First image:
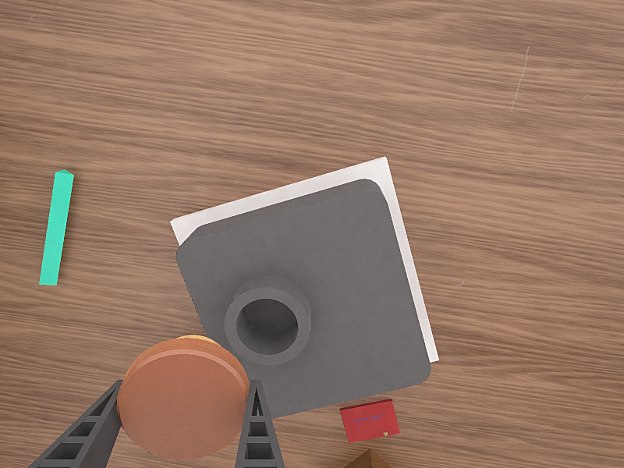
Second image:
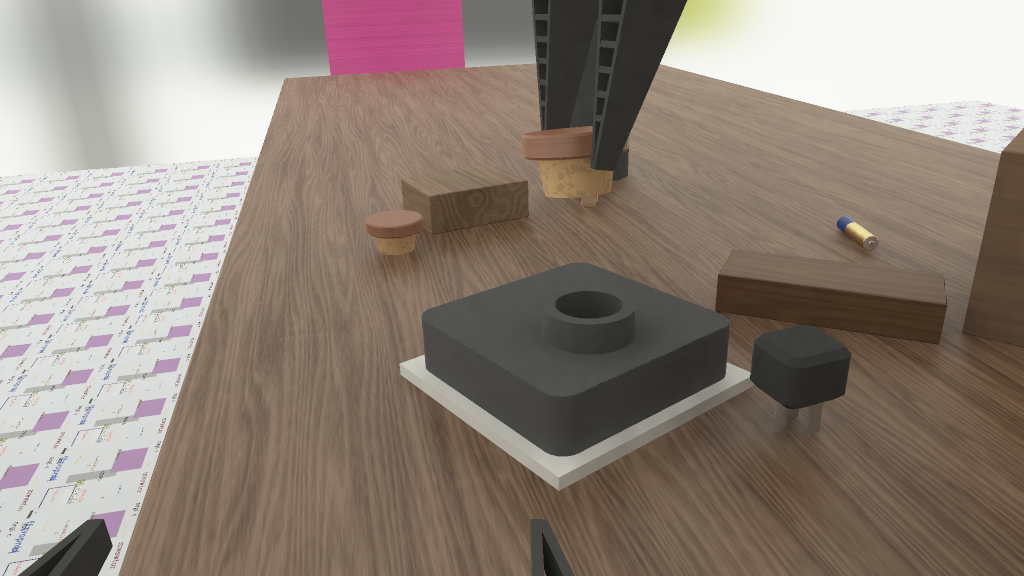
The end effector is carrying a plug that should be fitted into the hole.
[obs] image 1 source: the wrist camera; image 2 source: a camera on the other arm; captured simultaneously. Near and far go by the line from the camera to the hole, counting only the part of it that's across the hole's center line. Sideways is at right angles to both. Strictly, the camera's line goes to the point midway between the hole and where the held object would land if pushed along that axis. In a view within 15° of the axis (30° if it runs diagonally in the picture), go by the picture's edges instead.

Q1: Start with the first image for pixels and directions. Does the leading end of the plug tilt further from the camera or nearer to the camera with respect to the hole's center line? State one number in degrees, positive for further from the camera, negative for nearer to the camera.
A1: 3

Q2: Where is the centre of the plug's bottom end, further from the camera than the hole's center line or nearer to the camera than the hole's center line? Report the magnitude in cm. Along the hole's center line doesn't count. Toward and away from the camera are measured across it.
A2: Nearer, 0.66 cm

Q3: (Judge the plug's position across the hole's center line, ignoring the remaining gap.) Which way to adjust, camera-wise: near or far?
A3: Far.

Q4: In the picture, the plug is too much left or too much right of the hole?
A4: Too much left

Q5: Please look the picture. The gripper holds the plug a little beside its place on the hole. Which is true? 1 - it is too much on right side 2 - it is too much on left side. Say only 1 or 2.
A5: 2
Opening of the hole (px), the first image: x=267, y=327
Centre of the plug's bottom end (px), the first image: x=193, y=366
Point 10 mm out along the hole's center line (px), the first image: x=264, y=337
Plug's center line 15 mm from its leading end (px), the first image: x=187, y=392
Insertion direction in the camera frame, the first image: [0.04, -0.29, 0.96]
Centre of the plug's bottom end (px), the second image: x=578, y=192
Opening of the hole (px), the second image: x=588, y=304
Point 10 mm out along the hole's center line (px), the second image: x=588, y=282
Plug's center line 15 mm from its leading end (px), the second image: x=575, y=152
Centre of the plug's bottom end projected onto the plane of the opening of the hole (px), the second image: x=577, y=326
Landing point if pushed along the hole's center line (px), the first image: x=226, y=299
